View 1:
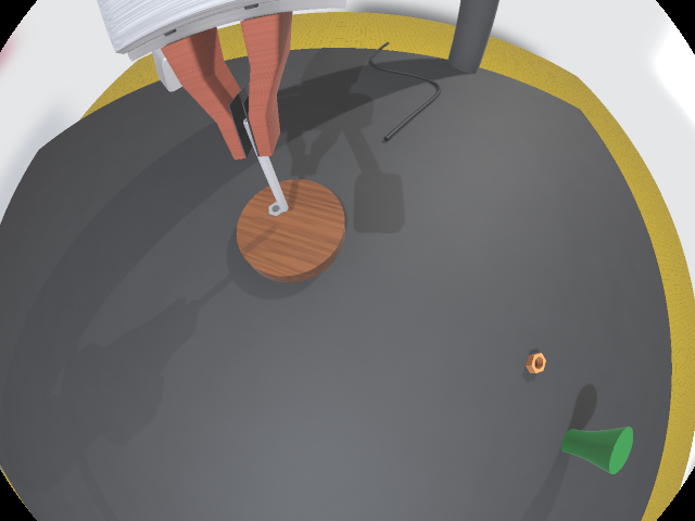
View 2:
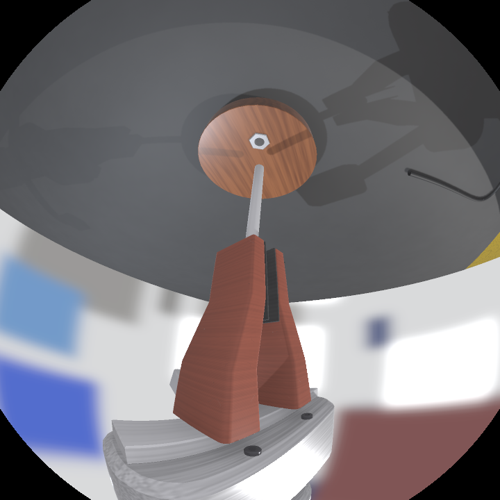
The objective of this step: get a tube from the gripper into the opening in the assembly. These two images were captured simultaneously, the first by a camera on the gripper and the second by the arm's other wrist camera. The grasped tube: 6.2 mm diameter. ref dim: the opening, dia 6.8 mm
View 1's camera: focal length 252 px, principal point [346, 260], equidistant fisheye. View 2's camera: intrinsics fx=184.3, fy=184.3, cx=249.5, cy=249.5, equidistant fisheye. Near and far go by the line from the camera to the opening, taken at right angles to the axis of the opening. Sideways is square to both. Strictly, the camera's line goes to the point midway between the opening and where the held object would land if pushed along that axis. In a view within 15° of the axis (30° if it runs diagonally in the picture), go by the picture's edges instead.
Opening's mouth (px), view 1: [275, 208]
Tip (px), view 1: [284, 208]
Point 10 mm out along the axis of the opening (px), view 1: [272, 201]
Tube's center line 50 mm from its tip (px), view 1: [265, 162]
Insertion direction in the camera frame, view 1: [0.00, 0.37, 0.93]
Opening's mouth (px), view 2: [259, 142]
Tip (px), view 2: [259, 167]
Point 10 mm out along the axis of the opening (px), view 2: [258, 149]
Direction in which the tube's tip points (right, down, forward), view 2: [0.10, -0.88, 0.46]
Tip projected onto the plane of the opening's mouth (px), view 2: [260, 157]
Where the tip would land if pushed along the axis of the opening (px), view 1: [287, 216]
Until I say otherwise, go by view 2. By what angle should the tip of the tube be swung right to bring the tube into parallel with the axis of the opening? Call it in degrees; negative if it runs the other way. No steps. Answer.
-1
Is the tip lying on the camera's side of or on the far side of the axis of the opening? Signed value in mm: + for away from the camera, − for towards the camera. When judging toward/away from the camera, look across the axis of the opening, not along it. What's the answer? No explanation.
13.7
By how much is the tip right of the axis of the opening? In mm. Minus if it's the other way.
1.5
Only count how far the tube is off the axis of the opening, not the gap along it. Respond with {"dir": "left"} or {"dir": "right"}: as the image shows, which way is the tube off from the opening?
{"dir": "right"}
